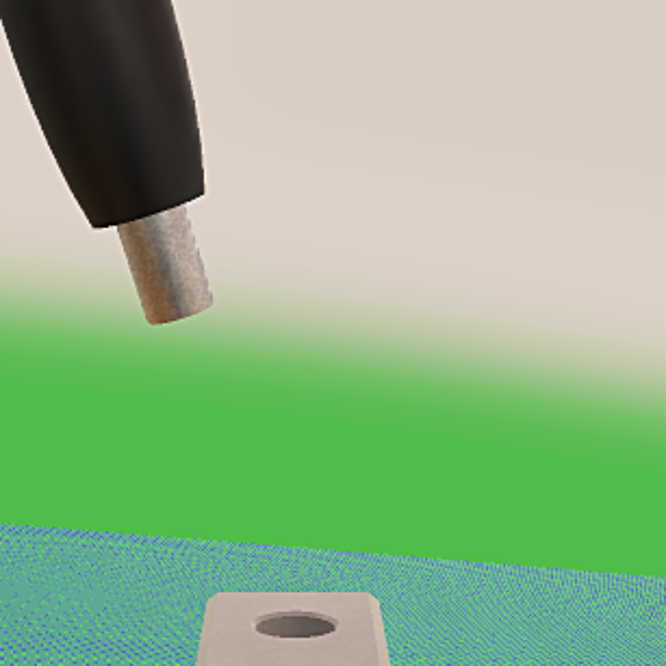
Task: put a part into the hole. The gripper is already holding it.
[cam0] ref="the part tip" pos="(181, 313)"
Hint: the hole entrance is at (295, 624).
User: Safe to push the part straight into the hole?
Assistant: Not yet. Swing the part's rear end 16.1 degrees to the right and 3.8 degrees away from the viewer, pivoting on its leading end. Shift the part 10 mm to the right and 15 mm toward the viewer. Then slide it straight in.
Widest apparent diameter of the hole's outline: 80 px
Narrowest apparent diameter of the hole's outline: 24 px
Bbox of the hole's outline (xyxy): [255, 612, 335, 636]
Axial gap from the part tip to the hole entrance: 25 mm
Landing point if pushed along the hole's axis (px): (188, 578)
